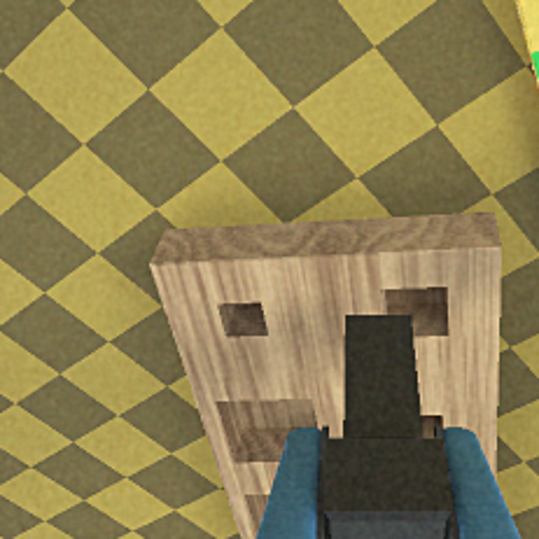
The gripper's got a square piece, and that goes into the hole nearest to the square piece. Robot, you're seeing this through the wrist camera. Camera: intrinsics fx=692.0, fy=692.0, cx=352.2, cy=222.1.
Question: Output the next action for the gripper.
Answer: Swing the square piece's tail end 3° left, pivoting on its tip. Twist it 6° counterclockwise, as seen from its tail end. Move the square piece 8.3 mm right and 2.0 mm away from the camera. Then push it straight in.
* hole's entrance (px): [415, 313]
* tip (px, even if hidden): [377, 336]
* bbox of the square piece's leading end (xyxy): [348, 315, 407, 357]
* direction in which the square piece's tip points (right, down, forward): [0.00, -0.56, 0.83]
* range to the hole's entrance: 15.7 cm
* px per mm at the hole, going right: 4.5
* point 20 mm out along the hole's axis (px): [417, 380]

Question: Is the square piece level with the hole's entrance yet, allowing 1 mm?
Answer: no
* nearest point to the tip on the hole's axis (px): [416, 344]
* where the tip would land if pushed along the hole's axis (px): [378, 306]
